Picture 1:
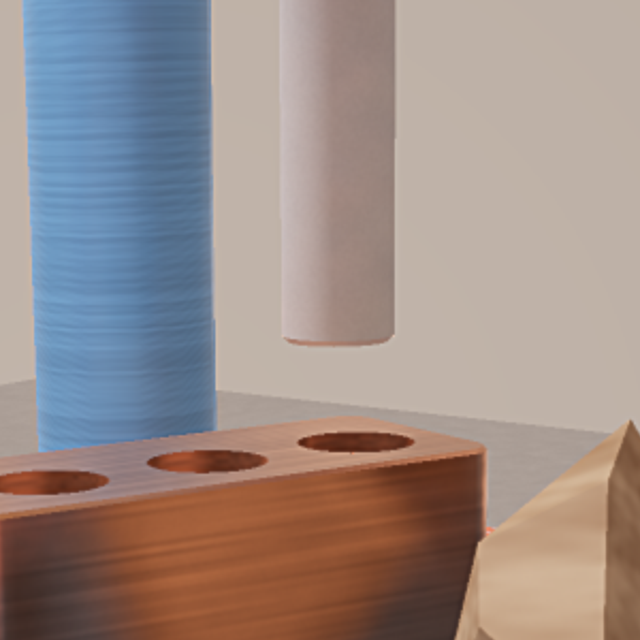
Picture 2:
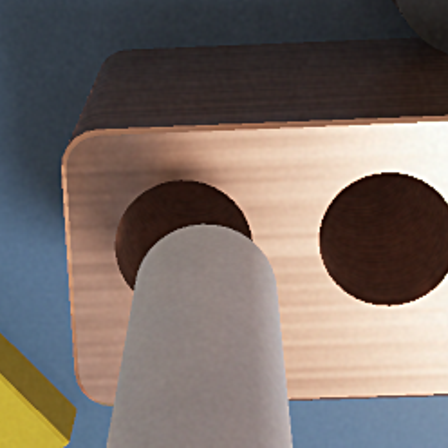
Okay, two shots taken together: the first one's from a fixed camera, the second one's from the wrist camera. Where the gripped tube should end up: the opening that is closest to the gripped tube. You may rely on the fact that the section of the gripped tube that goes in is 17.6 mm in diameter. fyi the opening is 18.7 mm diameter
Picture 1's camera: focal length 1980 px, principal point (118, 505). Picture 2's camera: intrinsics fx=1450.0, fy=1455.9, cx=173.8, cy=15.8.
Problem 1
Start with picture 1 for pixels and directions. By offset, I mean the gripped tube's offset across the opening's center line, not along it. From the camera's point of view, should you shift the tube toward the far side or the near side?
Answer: The far side

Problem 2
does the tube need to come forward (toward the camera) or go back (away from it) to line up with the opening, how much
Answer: back, 1.8 mm
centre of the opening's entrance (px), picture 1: (355, 442)
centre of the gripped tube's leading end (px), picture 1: (338, 340)
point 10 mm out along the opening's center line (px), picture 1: (355, 379)
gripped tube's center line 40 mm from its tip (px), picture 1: (337, 80)
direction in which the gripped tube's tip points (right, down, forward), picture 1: [0.03, 0.98, 0.21]
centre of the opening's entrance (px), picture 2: (183, 247)
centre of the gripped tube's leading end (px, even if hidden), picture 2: (206, 290)
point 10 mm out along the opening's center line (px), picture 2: (181, 272)
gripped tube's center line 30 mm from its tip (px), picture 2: (201, 392)
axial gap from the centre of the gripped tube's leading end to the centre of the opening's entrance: 16.5 mm
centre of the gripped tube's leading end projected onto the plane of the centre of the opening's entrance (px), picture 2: (207, 246)
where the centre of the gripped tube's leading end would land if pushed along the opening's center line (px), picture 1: (338, 444)
